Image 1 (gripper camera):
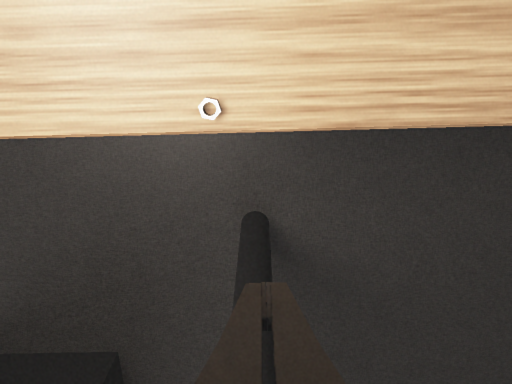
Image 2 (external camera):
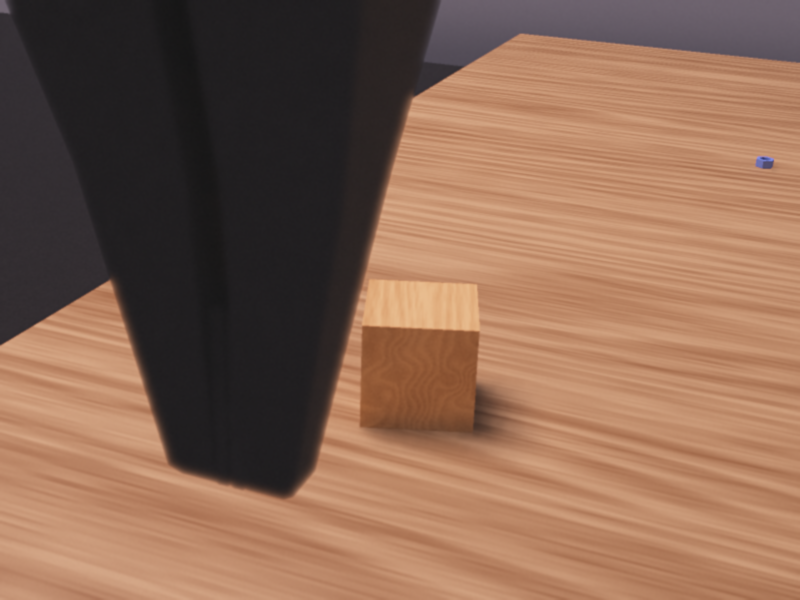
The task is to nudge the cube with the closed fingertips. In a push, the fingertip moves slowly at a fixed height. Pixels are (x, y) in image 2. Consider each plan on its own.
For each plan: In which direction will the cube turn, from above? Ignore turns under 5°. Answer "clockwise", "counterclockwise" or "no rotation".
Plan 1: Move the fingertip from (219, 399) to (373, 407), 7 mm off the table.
counterclockwise
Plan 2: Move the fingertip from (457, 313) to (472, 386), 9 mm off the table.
clockwise
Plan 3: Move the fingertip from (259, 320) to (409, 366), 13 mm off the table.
clockwise
